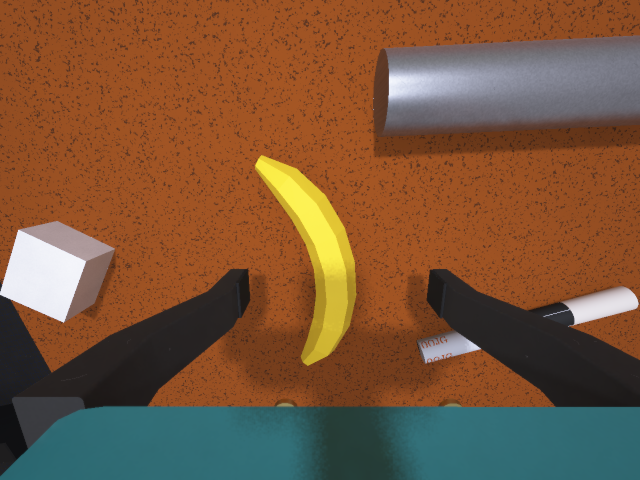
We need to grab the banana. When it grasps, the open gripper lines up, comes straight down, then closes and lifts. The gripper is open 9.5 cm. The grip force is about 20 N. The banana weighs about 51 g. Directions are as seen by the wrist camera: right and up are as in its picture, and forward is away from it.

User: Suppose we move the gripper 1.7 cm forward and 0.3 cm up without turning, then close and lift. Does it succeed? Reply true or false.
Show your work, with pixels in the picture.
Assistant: Open fingertips: (256, 274) and (416, 274)
Their height above the table: 2.5 cm
Way in: clear.
Between the pads: nothing. They close 0.2 cm short of it.
Answer: false

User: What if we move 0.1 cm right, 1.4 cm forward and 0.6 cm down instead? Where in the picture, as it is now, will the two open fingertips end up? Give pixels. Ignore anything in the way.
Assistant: (257, 291) and (420, 291)

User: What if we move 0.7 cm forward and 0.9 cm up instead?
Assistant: (252, 267) and (423, 267)

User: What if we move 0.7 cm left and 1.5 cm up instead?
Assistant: (236, 255) and (414, 256)
